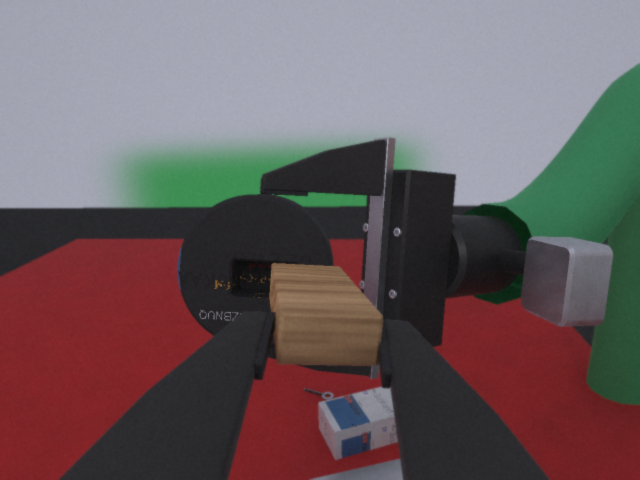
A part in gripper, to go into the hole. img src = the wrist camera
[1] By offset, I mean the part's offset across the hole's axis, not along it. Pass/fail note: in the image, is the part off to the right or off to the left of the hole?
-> Off to the right
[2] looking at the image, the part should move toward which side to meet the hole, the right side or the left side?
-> the left side
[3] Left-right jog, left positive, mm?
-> 18.4 mm
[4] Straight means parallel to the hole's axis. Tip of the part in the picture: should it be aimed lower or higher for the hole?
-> lower
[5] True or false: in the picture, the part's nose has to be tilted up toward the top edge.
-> False
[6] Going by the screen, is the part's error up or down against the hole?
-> The error is up on the screen.
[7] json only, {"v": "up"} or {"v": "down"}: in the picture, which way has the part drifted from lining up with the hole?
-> {"v": "up"}
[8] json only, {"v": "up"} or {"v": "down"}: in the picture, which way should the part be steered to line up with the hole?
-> {"v": "down"}
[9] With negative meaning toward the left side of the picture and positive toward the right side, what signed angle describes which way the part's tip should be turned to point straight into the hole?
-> +10°
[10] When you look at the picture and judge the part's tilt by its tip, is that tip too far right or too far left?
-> The tip is too far left.
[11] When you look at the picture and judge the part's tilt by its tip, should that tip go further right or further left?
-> The tip should go further right.
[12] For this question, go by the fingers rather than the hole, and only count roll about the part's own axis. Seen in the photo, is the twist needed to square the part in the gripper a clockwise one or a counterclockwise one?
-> It's a counterclockwise twist.
